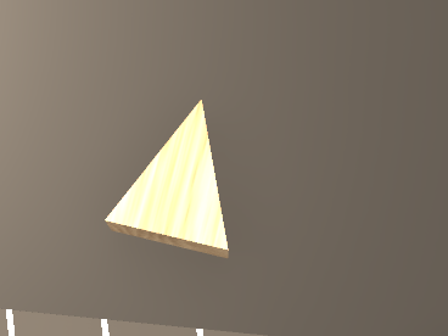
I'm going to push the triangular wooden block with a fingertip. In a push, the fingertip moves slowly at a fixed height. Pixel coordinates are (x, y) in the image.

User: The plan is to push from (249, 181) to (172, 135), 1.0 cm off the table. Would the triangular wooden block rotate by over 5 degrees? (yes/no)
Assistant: yes
